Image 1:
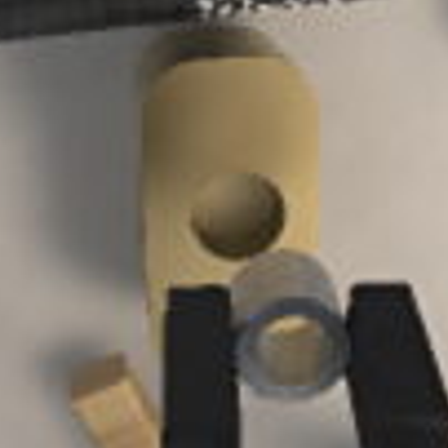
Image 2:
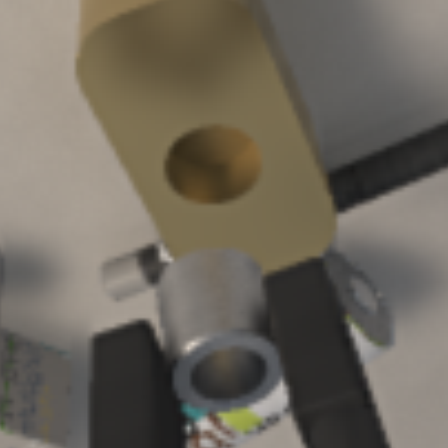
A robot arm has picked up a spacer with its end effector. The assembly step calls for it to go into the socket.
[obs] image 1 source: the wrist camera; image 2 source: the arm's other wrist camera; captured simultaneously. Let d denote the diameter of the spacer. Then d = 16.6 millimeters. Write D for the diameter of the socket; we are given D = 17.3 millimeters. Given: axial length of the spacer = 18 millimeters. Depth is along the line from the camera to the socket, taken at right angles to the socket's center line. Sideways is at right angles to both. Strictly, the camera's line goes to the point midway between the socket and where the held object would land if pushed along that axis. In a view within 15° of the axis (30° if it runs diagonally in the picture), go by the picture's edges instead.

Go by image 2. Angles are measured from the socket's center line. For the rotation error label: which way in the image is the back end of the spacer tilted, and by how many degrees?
Right, 4°

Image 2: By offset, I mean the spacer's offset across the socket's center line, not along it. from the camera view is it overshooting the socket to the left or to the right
to the left
